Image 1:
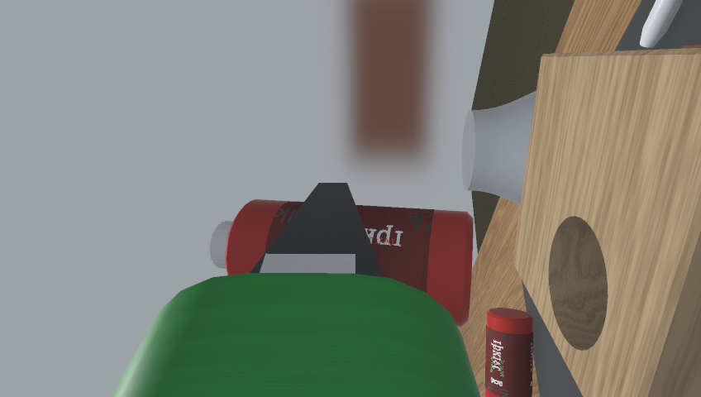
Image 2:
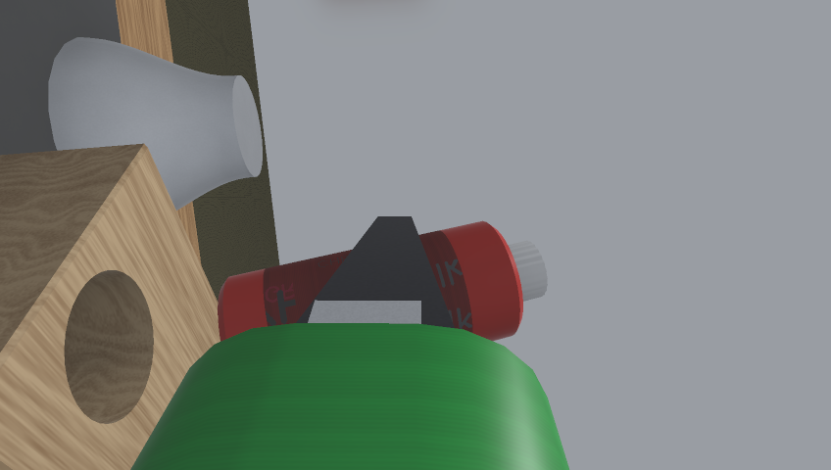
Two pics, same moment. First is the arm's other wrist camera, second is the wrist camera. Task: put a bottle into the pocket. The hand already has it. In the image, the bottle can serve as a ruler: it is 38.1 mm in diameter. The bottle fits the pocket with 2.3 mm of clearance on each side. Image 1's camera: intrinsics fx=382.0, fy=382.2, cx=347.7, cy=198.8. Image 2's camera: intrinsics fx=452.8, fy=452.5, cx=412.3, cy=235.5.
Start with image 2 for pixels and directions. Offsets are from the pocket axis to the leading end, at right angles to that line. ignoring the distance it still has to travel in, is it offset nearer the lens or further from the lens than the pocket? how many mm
further from the lens, 2 mm

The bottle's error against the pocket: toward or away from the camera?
Away

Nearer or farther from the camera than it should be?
farther

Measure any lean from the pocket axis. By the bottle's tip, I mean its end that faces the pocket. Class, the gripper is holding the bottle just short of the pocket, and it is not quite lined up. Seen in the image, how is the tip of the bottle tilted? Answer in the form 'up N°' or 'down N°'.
down 7°

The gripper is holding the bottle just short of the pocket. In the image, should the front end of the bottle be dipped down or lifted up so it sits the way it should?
up

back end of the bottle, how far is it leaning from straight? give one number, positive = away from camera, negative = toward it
+4°

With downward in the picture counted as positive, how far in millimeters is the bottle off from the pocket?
+3 mm

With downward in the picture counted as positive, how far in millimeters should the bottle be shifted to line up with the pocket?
-3 mm
